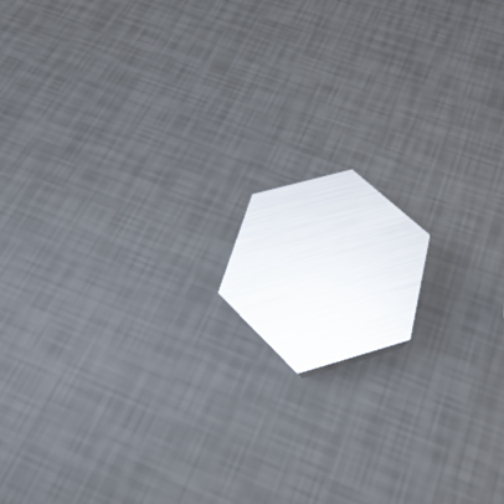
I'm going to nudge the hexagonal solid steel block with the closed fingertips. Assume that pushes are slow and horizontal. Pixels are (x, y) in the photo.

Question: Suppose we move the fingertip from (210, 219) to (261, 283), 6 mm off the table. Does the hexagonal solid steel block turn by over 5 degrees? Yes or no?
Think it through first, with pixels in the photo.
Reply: In the photo, it goes mostly down.
The center of mass is at (327, 271). Projected to the push's height, it's at (327, 276).
The push's line passes left of the center of mass.
Pushing down, left of the center of mass, turns it counterclockwise.
Answer: Yes
